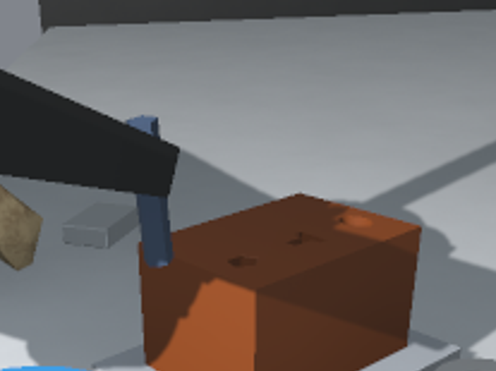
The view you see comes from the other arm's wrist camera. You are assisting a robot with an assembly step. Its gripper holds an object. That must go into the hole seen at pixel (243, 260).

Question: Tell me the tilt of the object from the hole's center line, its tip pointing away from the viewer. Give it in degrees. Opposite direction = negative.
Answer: 4
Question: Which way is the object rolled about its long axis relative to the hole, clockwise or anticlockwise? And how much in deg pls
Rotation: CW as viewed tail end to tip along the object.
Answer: Hard to tell from this view: somewhere between 27° clockwise and 11° anticlockwise. A closer look or another angle would help.
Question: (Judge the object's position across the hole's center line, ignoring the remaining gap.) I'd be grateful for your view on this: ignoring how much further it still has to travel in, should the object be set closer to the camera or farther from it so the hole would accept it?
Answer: farther
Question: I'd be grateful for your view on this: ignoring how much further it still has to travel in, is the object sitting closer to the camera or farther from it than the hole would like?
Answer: closer
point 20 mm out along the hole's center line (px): (243,190)
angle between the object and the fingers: 63°
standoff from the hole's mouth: 8 mm
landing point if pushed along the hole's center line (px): (160,289)
